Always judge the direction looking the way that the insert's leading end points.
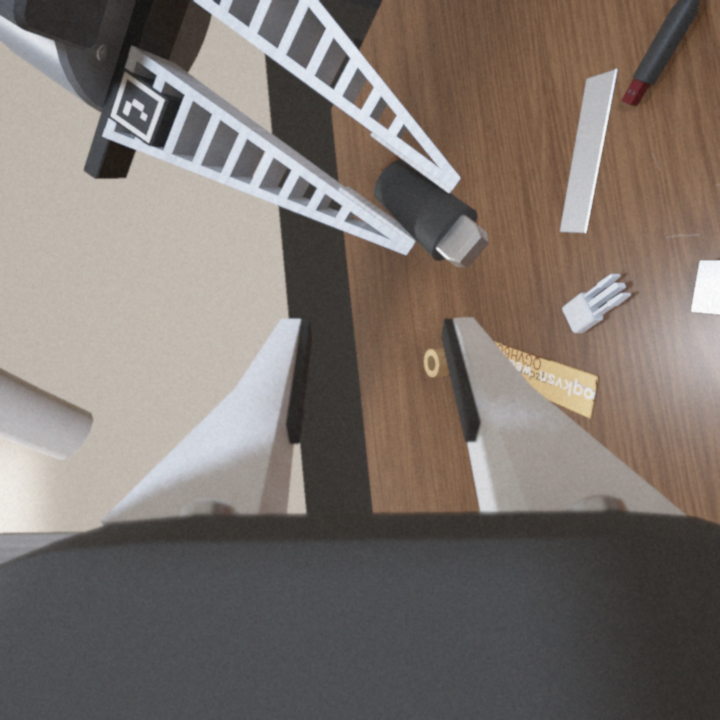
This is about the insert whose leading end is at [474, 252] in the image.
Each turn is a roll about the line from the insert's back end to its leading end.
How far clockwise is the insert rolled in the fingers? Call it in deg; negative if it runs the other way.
-5
